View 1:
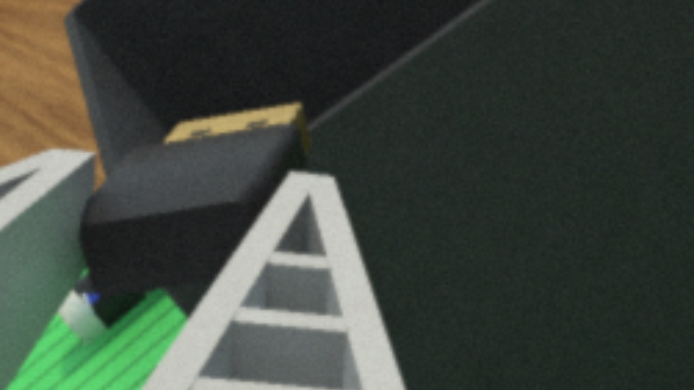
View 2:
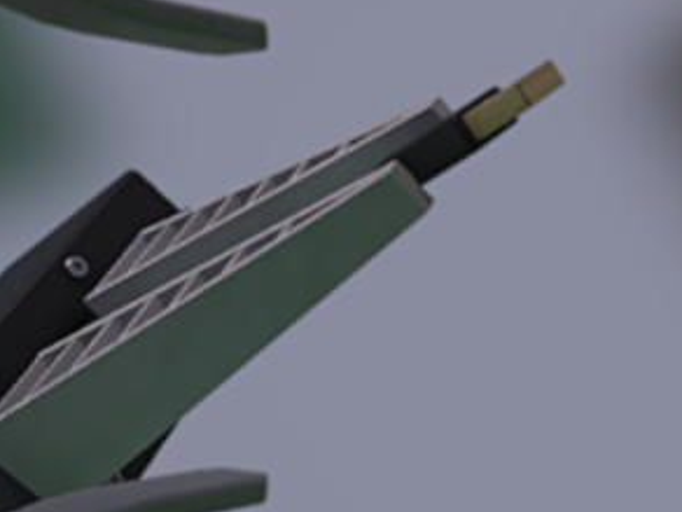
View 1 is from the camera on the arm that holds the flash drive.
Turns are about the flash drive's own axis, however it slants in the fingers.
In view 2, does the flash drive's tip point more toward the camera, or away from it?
Toward

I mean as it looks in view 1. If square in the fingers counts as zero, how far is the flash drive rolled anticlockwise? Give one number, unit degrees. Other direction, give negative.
16

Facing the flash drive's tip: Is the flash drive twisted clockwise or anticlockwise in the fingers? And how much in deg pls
Clockwise, 16°
